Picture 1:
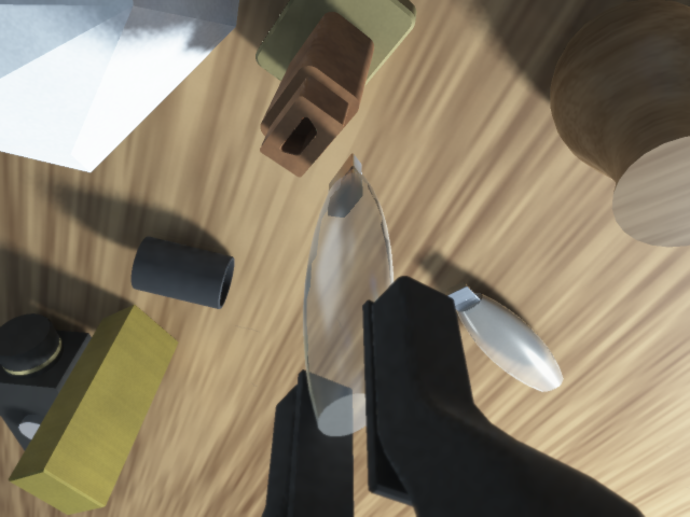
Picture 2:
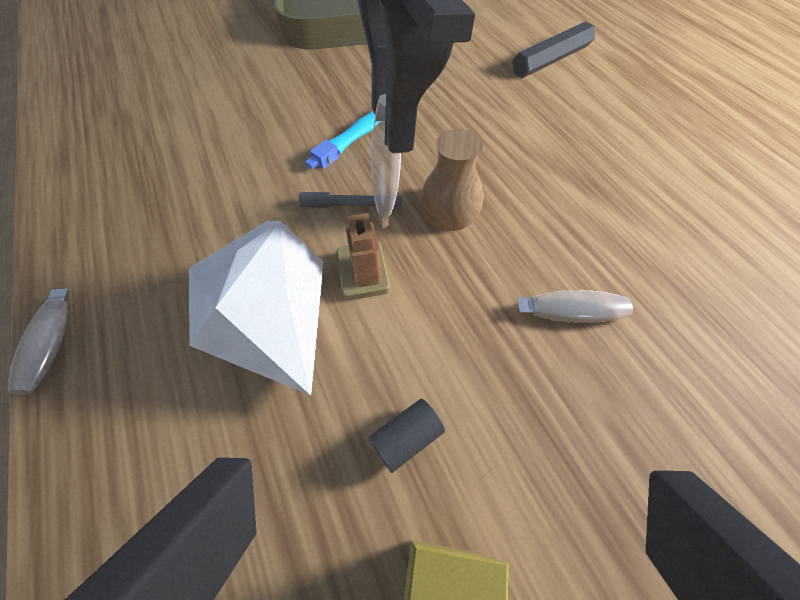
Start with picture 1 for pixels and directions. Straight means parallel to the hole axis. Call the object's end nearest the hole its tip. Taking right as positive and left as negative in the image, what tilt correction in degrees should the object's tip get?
7.3°
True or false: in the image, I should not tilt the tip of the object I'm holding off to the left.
True
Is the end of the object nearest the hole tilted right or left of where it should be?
left
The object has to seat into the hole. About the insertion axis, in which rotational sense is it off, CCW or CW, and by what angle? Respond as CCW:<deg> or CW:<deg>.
CCW:3.0
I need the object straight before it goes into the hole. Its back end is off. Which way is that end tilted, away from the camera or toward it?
Toward the camera.
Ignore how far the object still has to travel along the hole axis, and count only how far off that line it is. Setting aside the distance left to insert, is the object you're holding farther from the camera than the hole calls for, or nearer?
Farther
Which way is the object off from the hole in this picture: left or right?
right
